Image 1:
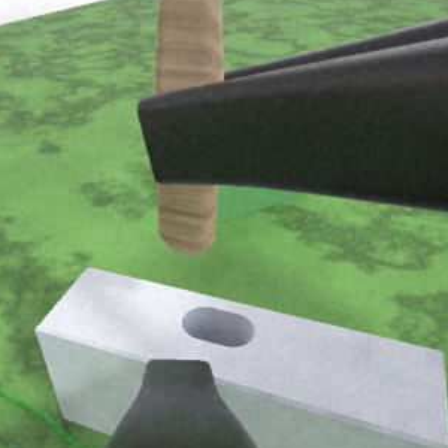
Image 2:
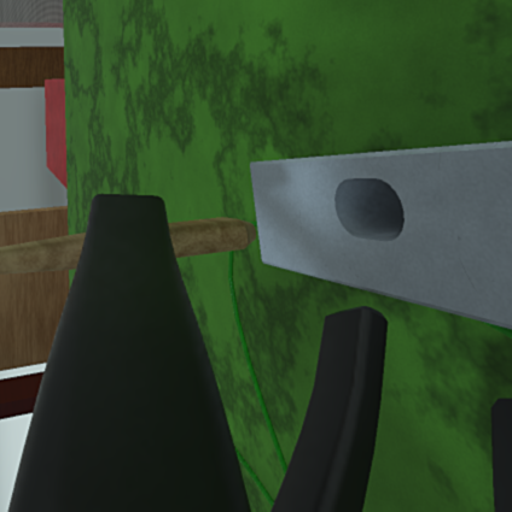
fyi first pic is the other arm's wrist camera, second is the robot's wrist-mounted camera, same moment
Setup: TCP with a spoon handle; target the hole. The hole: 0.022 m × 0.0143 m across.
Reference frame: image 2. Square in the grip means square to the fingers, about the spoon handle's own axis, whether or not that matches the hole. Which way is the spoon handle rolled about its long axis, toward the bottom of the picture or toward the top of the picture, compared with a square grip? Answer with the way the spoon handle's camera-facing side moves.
Up
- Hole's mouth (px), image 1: [217, 325]
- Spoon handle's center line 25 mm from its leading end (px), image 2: [149, 242]
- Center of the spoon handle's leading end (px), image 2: [246, 230]
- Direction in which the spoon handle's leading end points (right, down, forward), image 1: [0.02, 0.72, 0.69]

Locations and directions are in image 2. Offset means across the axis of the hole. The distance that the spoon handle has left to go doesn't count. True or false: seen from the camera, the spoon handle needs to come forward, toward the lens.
True

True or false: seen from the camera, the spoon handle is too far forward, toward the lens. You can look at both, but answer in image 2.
False
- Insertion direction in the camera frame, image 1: [0.02, 0.72, 0.69]
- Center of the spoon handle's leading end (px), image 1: [186, 249]
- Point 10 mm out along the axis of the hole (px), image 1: [220, 300]
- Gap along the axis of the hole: 27.5 mm
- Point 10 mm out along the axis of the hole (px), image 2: [331, 212]
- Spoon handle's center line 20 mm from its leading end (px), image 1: [187, 175]
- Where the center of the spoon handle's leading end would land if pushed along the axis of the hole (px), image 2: [341, 219]
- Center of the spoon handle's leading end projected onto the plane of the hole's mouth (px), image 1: [185, 325]
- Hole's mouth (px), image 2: [366, 208]

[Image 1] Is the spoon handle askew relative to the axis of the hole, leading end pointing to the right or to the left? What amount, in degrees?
0°
